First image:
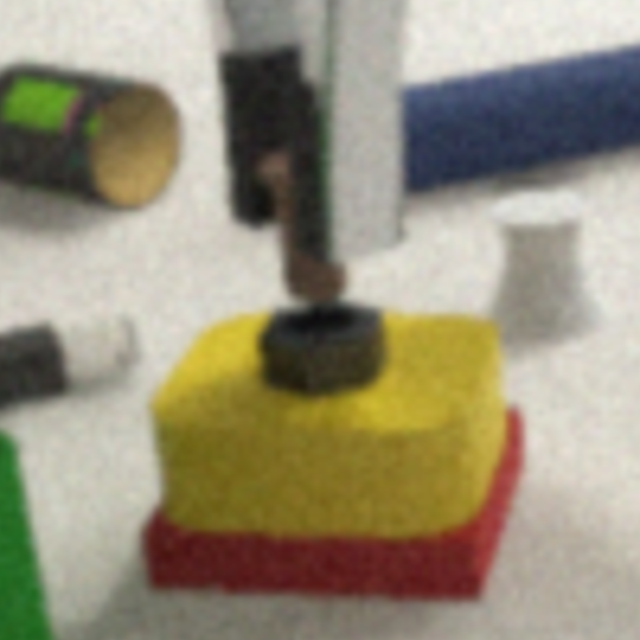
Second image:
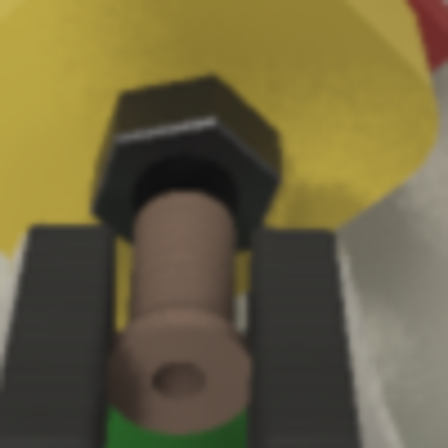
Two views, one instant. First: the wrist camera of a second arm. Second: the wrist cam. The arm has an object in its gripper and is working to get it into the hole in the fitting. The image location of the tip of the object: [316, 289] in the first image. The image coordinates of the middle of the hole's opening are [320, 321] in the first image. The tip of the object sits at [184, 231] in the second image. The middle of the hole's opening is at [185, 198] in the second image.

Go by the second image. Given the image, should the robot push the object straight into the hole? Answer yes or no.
Yes. It's lined up and straight, so push it straight in.

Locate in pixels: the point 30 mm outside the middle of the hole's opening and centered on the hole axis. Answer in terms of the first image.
[301, 139]

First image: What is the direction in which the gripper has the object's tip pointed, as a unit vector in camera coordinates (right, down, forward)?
[0.04, 0.93, 0.35]

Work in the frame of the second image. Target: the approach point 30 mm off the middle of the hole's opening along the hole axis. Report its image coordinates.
[178, 408]

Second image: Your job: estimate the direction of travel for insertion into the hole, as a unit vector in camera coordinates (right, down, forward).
[-0.09, -0.55, 0.83]

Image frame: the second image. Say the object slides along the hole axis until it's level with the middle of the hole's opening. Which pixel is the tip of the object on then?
[185, 198]

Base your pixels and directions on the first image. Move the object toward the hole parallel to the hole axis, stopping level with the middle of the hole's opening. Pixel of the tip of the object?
[320, 321]
